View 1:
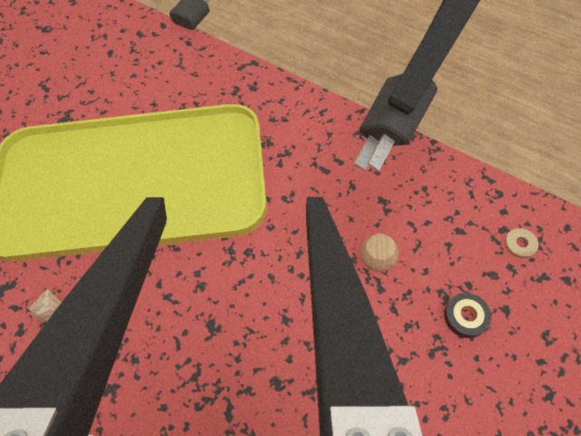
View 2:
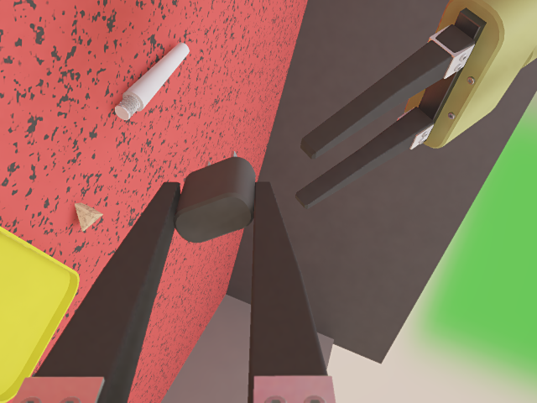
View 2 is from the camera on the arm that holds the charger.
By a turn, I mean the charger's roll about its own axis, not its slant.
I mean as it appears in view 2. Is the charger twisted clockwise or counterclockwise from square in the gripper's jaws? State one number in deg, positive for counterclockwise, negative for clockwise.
23.3
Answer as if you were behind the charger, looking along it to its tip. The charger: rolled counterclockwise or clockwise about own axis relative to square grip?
Counterclockwise
